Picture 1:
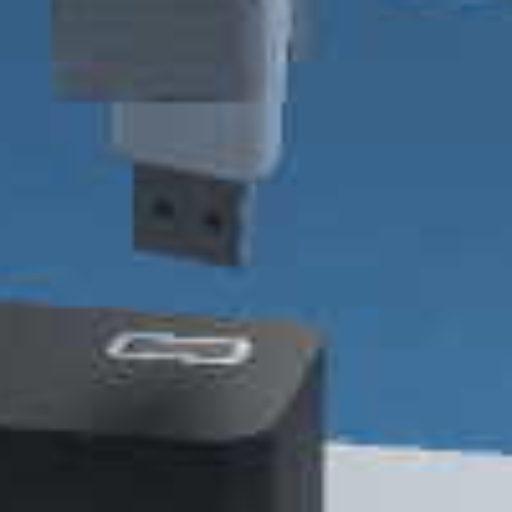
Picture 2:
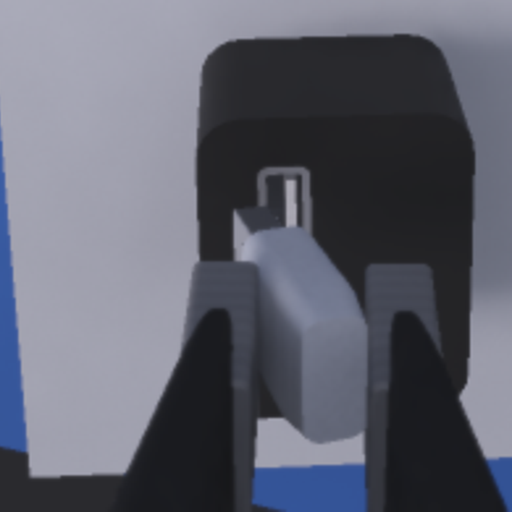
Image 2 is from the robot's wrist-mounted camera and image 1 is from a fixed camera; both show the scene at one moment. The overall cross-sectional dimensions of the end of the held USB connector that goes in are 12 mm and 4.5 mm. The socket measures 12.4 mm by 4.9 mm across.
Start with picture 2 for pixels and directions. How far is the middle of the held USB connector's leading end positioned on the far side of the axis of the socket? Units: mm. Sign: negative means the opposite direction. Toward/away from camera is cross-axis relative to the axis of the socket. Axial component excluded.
-0.5
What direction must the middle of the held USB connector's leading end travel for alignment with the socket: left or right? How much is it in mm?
Right, 4.5 mm
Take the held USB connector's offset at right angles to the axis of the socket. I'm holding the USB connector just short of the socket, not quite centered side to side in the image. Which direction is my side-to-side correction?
Rightward.
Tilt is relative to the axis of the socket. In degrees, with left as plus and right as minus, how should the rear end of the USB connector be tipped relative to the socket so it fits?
+15°
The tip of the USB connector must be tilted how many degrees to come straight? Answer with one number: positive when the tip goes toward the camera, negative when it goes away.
+8°
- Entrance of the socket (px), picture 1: (179, 348)
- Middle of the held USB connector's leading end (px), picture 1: (191, 250)
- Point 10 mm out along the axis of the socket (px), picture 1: (176, 256)
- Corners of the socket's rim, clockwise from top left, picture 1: (128, 337), (241, 344), (231, 359), (116, 352)
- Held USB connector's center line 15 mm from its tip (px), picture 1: (198, 125)
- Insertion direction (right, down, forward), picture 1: [-0.02, 0.89, 0.46]
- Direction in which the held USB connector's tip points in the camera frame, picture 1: [-0.12, 0.73, 0.68]
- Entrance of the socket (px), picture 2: (284, 214)
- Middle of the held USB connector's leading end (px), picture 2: (251, 251)
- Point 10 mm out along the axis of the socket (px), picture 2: (286, 255)
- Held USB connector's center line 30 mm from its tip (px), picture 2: (323, 361)
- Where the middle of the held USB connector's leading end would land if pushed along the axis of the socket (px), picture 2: (250, 212)
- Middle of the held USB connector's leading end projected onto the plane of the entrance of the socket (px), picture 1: (193, 335)
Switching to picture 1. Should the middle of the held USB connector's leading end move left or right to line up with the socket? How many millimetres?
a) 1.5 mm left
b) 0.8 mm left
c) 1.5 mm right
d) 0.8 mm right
a
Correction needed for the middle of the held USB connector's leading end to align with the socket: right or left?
Left
